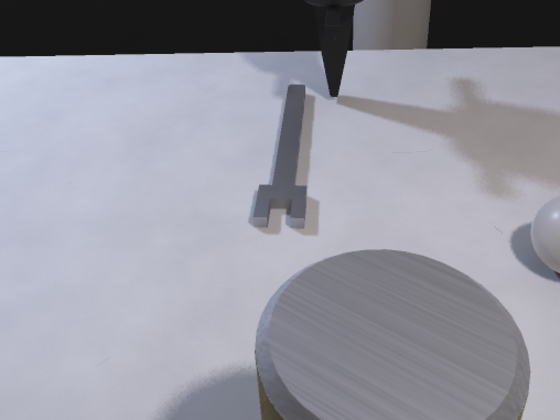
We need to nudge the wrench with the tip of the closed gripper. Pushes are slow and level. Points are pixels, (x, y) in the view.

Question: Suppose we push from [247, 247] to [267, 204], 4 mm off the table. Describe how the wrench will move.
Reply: It slides along with almost no turn.
